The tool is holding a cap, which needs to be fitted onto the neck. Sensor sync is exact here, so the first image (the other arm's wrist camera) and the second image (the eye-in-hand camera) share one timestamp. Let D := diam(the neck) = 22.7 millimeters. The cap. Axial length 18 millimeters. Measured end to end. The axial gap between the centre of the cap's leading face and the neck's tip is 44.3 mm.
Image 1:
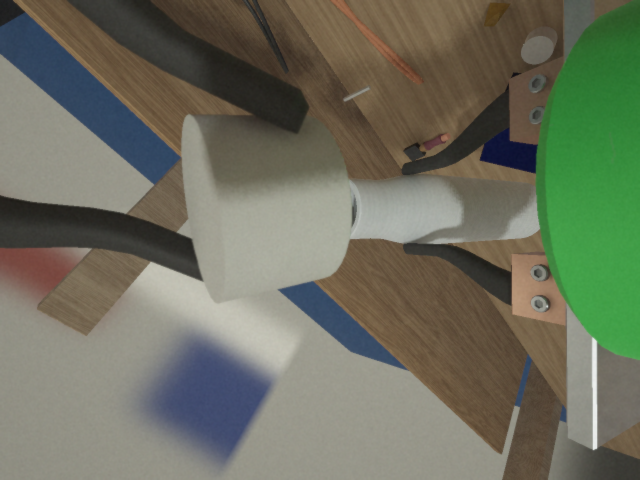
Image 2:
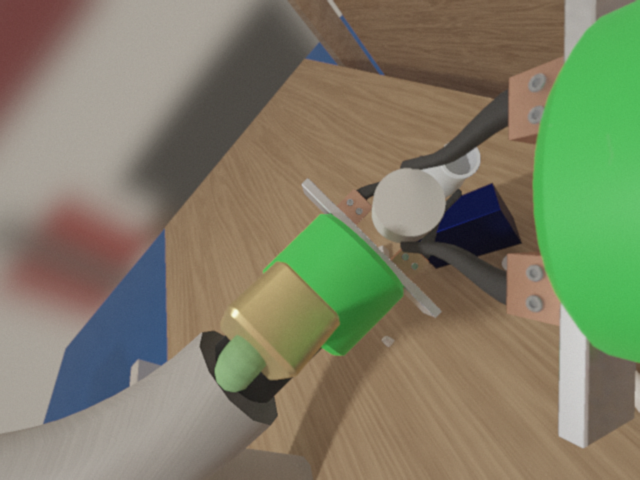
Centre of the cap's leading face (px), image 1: (308, 199)
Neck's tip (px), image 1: (341, 208)
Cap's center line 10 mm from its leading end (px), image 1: (251, 206)
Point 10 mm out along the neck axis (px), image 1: (318, 208)
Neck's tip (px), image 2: (460, 158)
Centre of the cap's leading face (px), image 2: (403, 213)
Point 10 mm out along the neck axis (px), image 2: (466, 153)
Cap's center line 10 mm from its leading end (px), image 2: (406, 207)
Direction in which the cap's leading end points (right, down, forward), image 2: [0.11, 0.17, 0.98]
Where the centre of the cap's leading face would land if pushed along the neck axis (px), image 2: (389, 222)
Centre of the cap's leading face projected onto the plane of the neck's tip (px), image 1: (470, 203)
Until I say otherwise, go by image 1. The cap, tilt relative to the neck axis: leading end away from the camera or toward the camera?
Toward
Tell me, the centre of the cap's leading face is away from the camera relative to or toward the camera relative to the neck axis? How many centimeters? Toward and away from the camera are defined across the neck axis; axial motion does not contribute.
5.34 cm toward
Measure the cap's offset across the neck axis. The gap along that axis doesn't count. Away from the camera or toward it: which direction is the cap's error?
Toward the camera.
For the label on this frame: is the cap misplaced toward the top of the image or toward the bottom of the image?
Top
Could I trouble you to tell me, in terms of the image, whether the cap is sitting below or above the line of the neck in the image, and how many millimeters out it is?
Above, 2.0 mm
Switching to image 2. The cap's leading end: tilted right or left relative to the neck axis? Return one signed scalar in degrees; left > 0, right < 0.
-2
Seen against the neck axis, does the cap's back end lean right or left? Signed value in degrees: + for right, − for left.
-2
